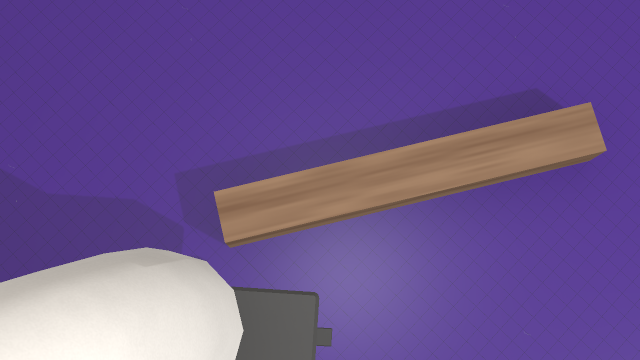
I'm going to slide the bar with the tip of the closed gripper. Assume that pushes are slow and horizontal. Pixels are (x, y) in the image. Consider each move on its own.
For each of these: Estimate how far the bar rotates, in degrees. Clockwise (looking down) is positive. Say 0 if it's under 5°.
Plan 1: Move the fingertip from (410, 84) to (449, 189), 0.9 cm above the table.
20
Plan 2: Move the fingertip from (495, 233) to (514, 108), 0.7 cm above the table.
-23
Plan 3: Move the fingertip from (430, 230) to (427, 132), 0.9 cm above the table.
-21
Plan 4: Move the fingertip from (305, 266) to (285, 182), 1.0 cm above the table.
17
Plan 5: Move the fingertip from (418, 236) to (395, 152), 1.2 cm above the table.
18
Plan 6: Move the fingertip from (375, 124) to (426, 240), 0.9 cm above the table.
-29
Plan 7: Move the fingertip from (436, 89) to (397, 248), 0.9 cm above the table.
26
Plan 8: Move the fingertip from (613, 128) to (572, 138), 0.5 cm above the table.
0
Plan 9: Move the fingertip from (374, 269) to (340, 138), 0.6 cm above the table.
29
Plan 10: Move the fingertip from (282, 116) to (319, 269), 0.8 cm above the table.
-30
